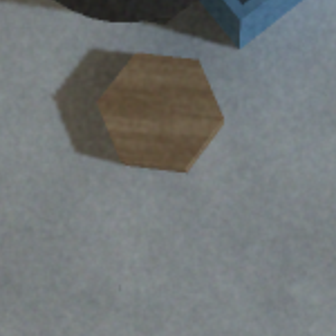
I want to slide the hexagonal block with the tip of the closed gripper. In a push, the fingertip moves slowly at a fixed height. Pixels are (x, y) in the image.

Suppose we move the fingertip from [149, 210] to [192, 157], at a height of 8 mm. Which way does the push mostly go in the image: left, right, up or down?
up

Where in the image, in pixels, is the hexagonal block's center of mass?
[161, 113]

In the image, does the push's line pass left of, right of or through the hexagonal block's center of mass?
Right of it

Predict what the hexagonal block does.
It slides, and turns counterclockwise by about 20° (seen from above).
